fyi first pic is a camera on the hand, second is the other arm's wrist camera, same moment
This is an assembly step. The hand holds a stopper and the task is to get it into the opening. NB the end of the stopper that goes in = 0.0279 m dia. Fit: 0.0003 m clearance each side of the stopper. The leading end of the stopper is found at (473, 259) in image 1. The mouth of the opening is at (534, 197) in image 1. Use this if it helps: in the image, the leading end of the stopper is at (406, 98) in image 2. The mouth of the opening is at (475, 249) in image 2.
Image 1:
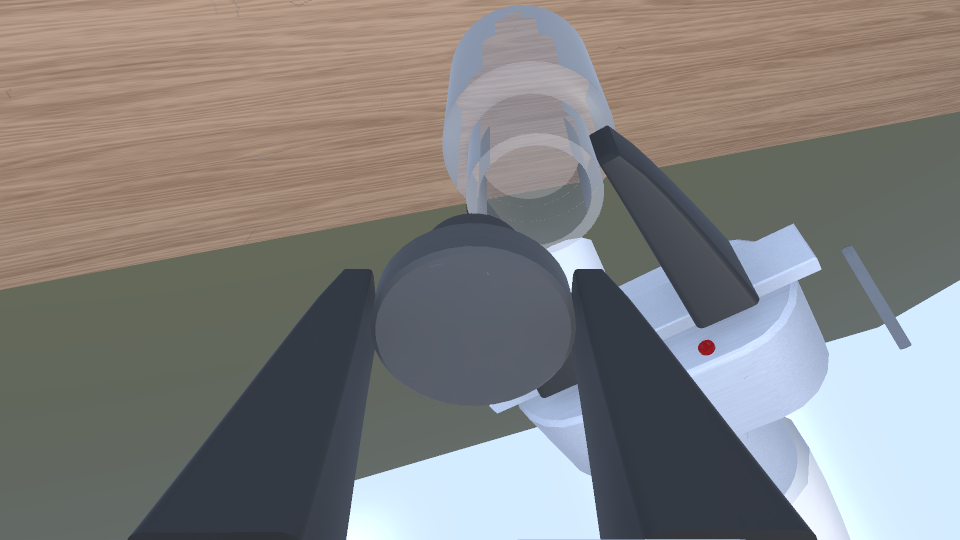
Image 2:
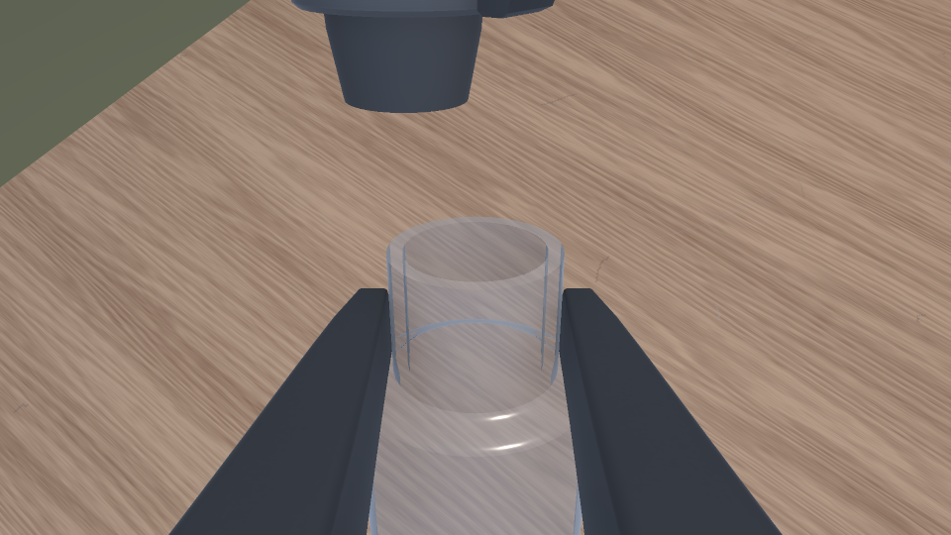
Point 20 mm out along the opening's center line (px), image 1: (540, 239)
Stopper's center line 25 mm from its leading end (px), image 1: (473, 331)
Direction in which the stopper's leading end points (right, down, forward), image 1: [-0.01, -0.56, 0.83]
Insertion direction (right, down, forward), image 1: [0.01, -0.57, 0.82]
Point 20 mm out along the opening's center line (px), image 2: (475, 149)
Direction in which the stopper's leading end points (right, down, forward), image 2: [-0.01, 0.90, 0.44]
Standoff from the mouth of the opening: 2.8 cm
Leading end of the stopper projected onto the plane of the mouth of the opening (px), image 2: (412, 233)
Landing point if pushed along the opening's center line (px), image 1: (474, 198)
